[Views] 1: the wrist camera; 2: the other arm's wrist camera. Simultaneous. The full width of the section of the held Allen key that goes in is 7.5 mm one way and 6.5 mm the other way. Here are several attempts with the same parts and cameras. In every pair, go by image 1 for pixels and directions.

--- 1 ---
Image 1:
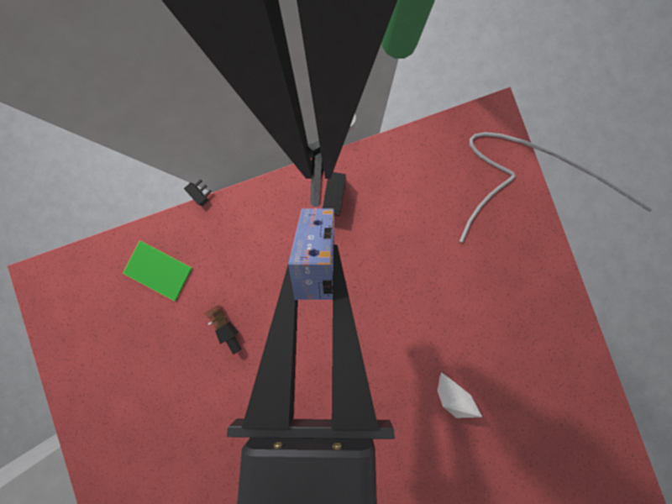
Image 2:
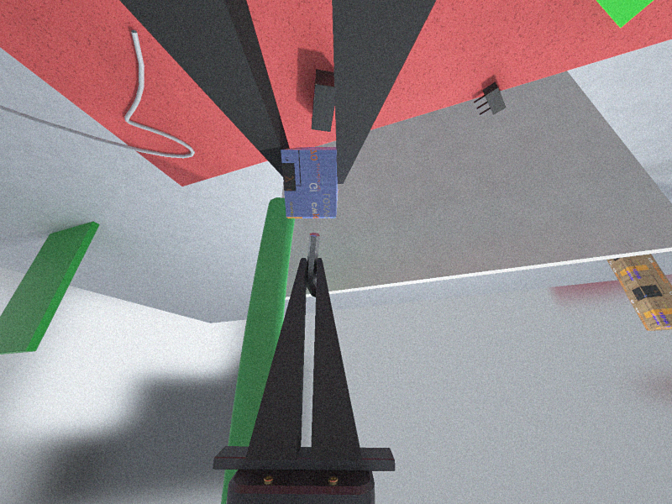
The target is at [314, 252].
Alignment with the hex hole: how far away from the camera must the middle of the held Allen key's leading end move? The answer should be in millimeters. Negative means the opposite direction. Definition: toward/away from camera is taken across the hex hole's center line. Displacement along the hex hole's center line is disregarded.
-24
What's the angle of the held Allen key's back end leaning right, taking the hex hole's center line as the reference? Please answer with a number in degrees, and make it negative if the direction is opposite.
+7
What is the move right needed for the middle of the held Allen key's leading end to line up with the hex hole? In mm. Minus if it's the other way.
-3
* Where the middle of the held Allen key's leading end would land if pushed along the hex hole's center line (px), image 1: [317, 230]

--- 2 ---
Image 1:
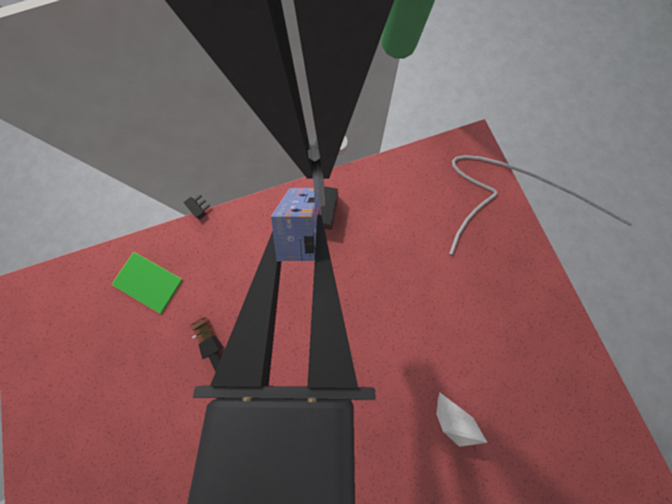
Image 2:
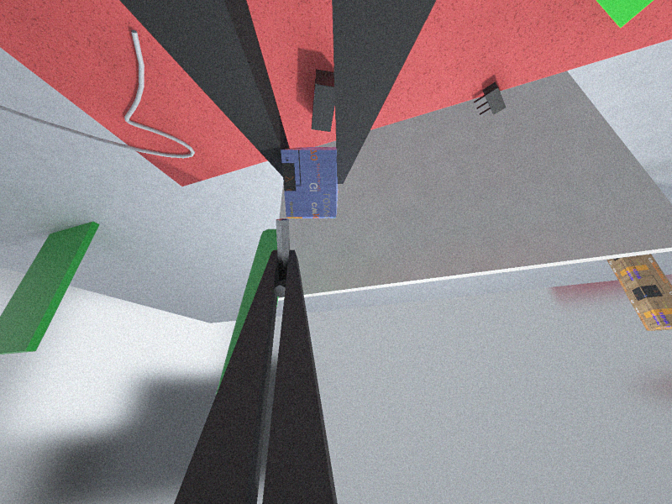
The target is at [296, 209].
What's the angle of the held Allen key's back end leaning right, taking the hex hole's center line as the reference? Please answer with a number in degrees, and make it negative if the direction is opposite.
-2
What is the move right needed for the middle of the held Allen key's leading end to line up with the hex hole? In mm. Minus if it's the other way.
-16
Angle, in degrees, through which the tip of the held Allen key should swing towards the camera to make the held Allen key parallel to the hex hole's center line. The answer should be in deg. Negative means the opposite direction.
+11
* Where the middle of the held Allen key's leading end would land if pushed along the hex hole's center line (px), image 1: [320, 209]

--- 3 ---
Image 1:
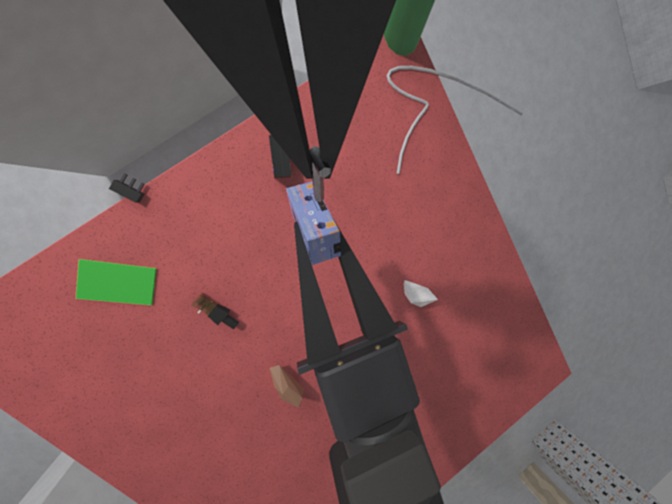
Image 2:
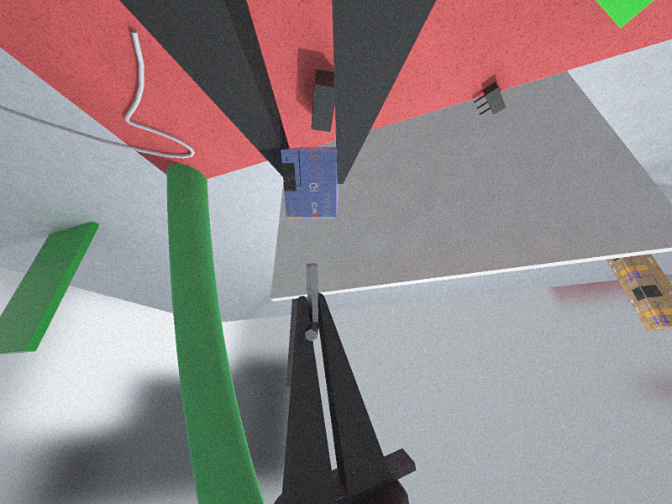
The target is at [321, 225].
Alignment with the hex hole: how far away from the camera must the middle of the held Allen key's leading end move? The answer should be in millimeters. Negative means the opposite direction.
+3
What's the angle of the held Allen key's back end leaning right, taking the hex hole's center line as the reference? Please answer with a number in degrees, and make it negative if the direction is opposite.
+2
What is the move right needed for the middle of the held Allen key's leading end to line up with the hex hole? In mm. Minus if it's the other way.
0
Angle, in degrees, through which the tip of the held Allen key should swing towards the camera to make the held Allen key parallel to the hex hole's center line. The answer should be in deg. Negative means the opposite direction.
+11
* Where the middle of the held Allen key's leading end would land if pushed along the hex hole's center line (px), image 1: [322, 227]

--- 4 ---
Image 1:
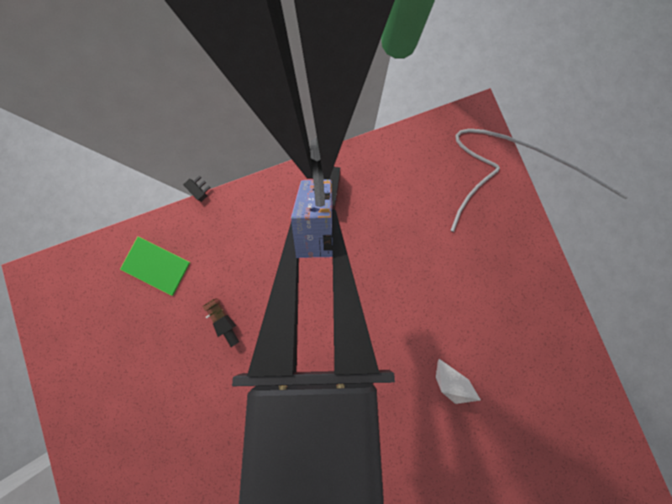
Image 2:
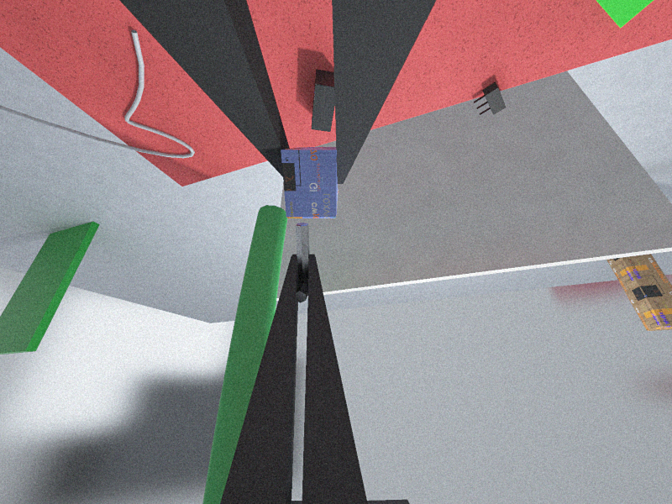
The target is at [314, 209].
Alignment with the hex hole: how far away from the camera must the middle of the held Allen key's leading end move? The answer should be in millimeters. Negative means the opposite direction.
+4
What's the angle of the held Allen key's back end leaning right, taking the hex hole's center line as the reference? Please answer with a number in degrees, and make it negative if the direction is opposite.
0
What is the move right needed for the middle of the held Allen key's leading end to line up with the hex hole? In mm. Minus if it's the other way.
-4
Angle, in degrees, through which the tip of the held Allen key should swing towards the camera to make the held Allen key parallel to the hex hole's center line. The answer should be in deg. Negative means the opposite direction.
+3
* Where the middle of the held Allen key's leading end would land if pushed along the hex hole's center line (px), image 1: [320, 211]
